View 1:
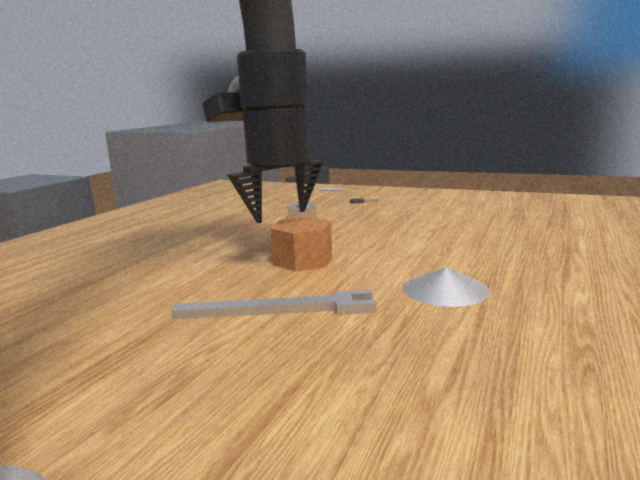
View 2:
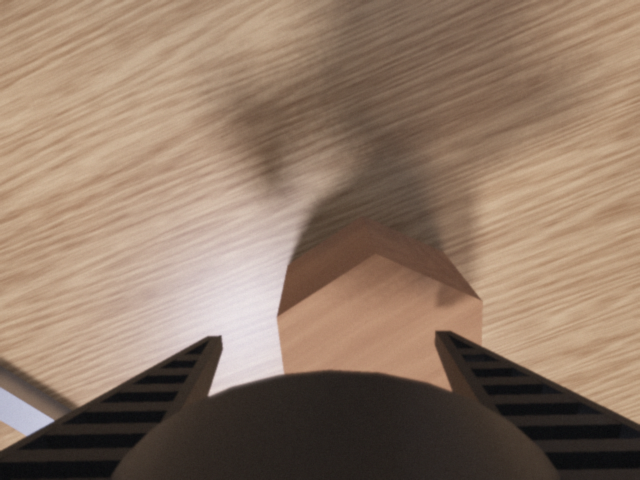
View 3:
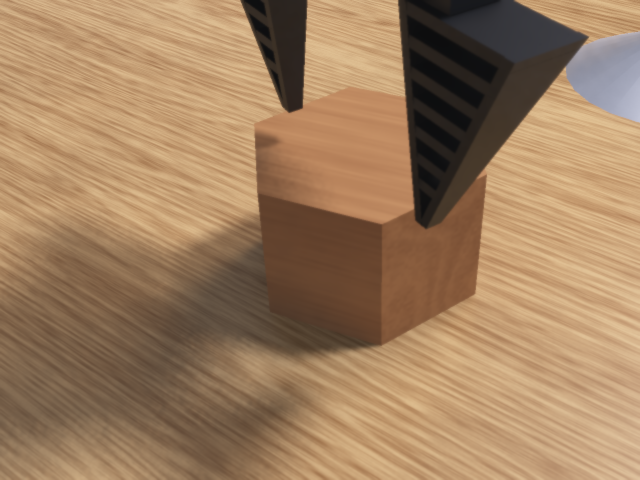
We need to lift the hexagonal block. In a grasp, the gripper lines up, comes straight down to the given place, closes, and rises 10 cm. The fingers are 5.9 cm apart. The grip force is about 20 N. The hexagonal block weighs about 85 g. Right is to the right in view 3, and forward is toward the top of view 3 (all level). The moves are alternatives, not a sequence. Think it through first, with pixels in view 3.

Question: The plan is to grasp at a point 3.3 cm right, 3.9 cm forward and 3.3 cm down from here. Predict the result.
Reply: Open fingertips: (403, 133) and (521, 221)
Their height above the table: 2.1 cm
Way in: clear.
The fingers overlap it by 2.3 cm from their tips.
They meet a corner or a slope.
That's too steep for friction to hold.
Answer: It slips out as the fingers close.

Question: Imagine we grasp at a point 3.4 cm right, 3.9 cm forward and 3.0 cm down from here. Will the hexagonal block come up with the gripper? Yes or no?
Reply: Open fingertips: (406, 126) and (526, 214)
Their height above the table: 2.4 cm
Way in: clear.
The fingers overlap it by 2.0 cm from their tips.
They only catch its edge, so the first finger pushes it aside.
Answer: No
